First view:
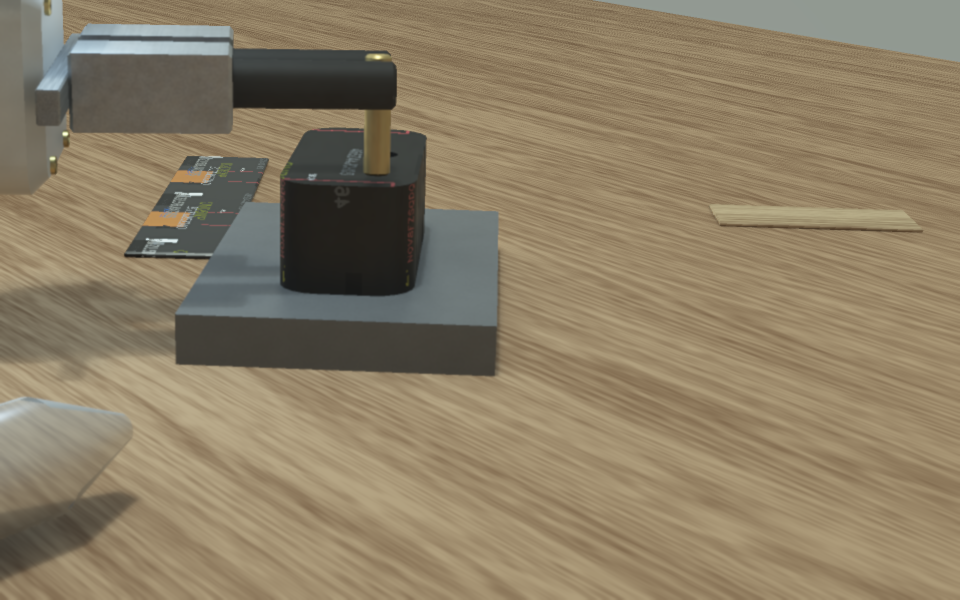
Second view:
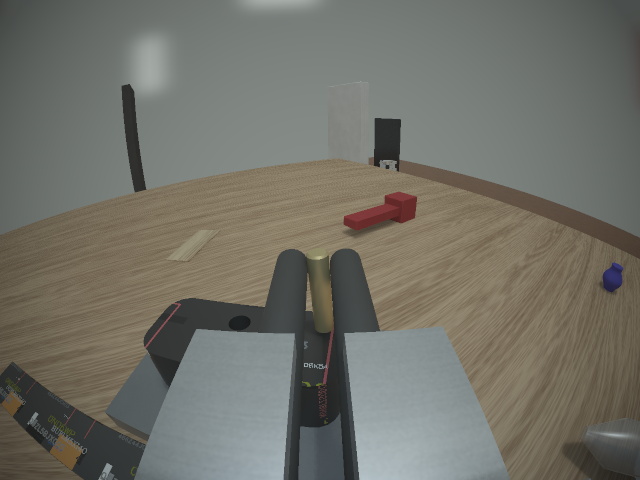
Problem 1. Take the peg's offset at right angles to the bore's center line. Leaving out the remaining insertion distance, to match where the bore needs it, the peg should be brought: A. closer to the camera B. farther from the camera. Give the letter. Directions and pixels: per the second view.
B
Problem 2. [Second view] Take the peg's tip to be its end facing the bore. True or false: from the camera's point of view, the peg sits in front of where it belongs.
True
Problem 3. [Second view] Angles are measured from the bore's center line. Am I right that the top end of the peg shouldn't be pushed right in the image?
No
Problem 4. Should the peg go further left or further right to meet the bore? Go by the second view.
left
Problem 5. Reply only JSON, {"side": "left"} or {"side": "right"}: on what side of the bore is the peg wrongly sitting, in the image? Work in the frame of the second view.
{"side": "right"}
